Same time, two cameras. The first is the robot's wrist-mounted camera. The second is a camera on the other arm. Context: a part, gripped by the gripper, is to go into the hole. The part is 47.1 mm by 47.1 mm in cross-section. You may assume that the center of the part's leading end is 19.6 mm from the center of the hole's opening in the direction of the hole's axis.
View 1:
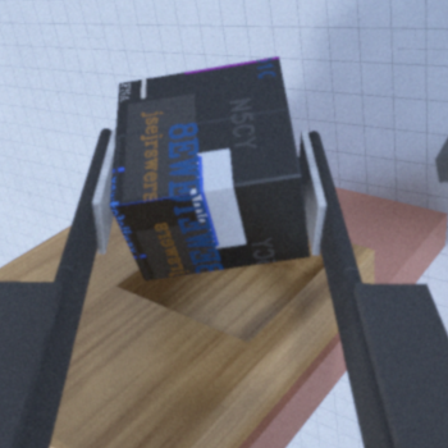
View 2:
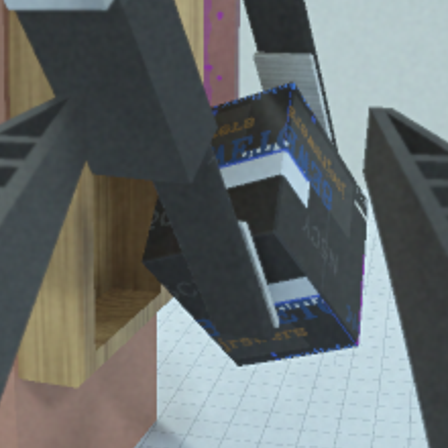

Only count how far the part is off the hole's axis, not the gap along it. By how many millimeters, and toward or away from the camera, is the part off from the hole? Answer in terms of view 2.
4 mm away from the camera.
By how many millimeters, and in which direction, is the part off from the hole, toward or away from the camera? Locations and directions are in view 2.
4 mm away from the camera
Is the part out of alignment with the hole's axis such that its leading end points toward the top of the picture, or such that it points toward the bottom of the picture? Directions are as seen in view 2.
Down
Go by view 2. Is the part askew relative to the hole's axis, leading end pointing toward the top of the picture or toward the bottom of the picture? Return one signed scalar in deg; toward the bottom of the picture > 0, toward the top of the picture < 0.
15.6
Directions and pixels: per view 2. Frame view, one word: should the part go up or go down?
up
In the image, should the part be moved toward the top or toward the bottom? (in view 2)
Top
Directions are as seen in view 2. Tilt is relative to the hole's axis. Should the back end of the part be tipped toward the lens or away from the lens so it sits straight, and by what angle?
Away from the lens, 14.3°
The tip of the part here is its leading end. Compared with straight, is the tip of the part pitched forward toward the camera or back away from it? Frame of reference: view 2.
The tip is pitched back away from the camera.
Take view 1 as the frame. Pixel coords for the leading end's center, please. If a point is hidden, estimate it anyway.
(222, 206)
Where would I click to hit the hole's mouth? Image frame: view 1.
(230, 267)
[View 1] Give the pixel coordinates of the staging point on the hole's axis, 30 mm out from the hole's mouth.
(219, 182)
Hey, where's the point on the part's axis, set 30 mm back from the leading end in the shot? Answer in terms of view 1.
(203, 136)
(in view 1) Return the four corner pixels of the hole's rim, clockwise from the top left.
(115, 286), (216, 212), (341, 250), (248, 342)
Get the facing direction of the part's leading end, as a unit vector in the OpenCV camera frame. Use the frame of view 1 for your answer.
[0.16, 0.64, 0.76]
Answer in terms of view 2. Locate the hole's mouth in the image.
(130, 227)
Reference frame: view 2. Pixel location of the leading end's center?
(206, 243)
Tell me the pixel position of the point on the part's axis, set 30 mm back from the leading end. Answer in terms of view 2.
(311, 218)
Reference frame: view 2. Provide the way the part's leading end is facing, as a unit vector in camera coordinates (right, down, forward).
[-0.84, 0.25, 0.49]
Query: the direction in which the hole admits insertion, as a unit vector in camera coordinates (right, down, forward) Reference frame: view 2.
[-0.95, -0.05, 0.31]
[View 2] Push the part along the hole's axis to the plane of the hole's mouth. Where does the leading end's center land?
(134, 237)
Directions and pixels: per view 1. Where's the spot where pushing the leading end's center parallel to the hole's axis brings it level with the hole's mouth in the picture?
(228, 260)
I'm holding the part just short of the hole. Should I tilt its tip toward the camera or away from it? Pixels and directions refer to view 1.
Toward the camera.
